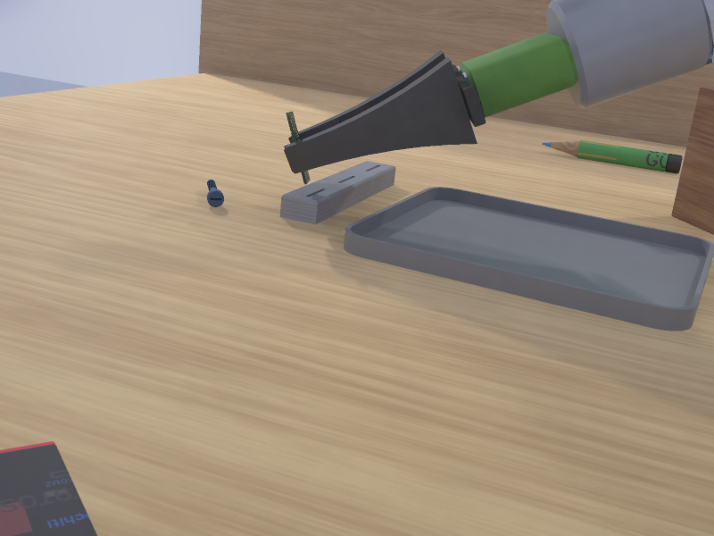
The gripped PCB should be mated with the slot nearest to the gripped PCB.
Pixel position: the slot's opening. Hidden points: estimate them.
(316, 192)
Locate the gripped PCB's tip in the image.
(307, 182)
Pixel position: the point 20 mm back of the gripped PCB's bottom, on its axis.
(298, 147)
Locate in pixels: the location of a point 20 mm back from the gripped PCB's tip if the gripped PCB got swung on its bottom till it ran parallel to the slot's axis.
(310, 147)
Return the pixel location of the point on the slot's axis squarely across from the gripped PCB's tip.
(317, 182)
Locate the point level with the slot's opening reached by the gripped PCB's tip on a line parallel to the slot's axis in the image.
(306, 192)
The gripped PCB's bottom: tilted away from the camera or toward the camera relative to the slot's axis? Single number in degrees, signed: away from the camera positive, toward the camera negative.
-8
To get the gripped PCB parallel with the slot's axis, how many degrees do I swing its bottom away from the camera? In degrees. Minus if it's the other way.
8
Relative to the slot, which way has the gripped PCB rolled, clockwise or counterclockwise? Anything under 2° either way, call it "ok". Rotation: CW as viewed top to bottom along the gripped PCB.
Counterclockwise
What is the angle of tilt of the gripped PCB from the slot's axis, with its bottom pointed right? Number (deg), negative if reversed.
19
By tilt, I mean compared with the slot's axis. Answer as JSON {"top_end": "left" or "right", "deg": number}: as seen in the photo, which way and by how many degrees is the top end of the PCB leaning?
{"top_end": "left", "deg": 19}
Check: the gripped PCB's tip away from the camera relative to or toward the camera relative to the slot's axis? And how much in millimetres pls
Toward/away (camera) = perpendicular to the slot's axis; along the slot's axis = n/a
Can't tell exactly from this view: probably between 8.0 mm toward and 3.0 mm away. I'd look again from closer, or from another side.
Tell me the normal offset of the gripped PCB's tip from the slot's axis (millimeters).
6.1
